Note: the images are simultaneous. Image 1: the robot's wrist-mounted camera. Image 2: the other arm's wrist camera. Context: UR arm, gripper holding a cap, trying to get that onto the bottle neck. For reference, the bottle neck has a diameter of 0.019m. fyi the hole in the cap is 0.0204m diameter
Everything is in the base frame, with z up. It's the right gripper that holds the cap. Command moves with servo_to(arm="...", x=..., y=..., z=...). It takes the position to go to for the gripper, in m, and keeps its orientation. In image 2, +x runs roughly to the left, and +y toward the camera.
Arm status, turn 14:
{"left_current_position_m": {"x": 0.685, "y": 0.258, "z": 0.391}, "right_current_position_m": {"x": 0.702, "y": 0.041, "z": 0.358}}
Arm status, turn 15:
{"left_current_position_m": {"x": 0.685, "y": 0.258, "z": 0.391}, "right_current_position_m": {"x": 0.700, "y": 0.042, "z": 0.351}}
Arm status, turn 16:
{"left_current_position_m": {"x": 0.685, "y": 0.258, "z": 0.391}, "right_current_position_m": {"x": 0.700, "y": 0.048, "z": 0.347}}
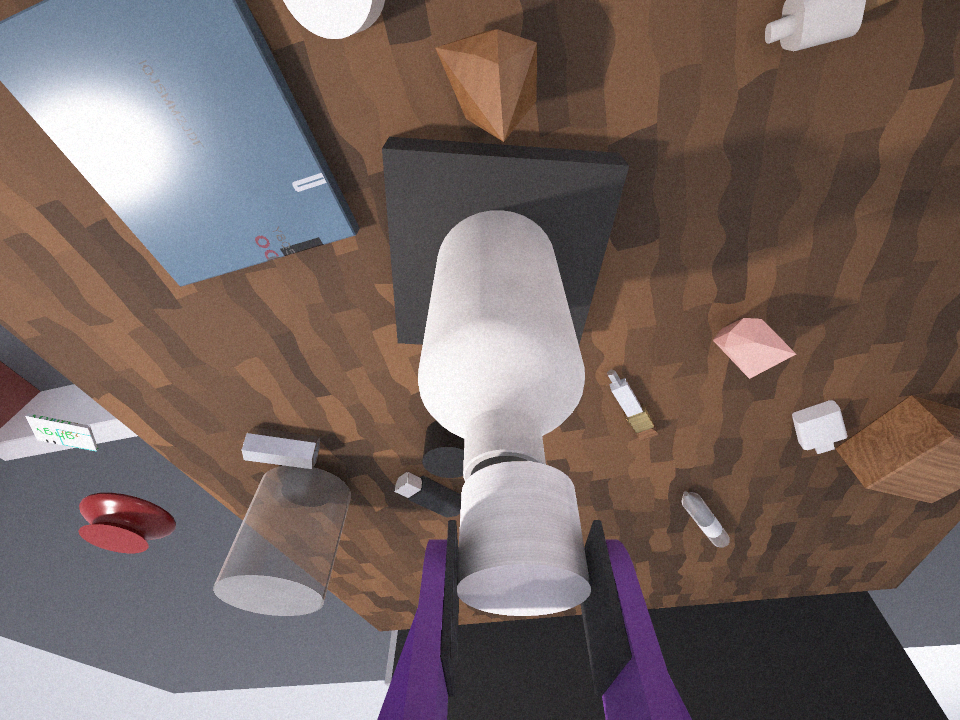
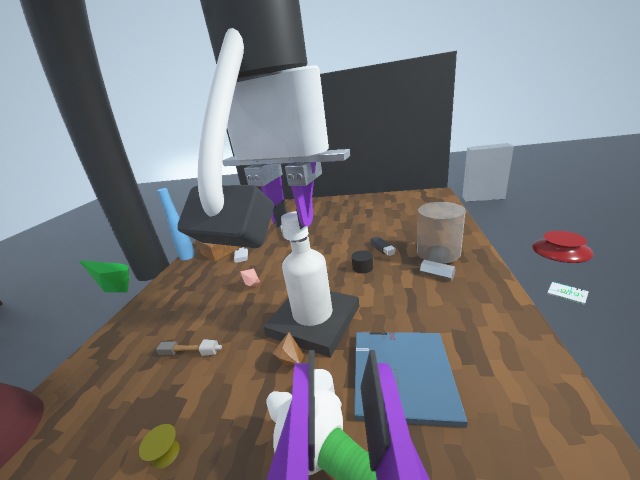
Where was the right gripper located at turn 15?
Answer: {"x": 0.700, "y": 0.042, "z": 0.351}

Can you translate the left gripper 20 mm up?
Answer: servo_to(arm="left", x=0.685, y=0.258, z=0.411)
